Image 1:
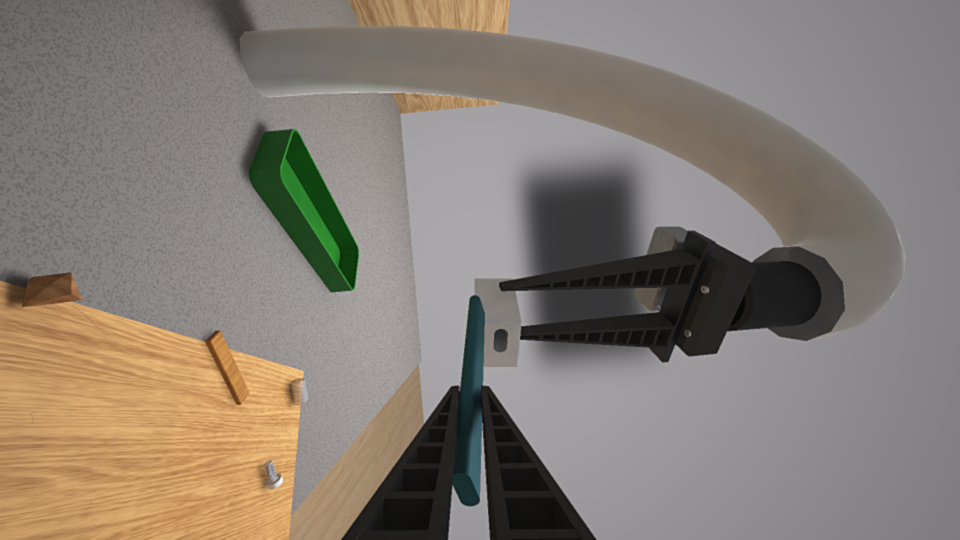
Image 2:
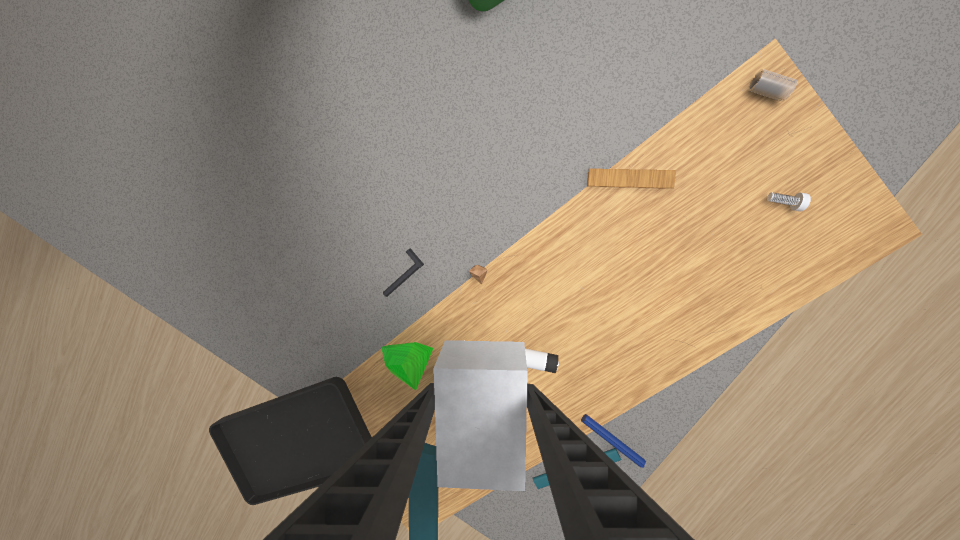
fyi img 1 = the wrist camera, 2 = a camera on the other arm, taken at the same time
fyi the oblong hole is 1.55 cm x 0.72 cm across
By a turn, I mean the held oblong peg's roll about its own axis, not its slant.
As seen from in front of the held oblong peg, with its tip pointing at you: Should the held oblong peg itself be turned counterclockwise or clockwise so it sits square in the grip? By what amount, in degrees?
17° counterclockwise

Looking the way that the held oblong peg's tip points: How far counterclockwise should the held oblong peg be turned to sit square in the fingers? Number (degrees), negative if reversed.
-17

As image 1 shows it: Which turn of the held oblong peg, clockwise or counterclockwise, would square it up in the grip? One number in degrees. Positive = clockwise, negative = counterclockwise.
17

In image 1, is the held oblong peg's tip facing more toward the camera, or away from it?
Away

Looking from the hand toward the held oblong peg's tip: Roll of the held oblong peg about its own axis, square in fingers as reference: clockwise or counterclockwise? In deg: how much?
17° counterclockwise
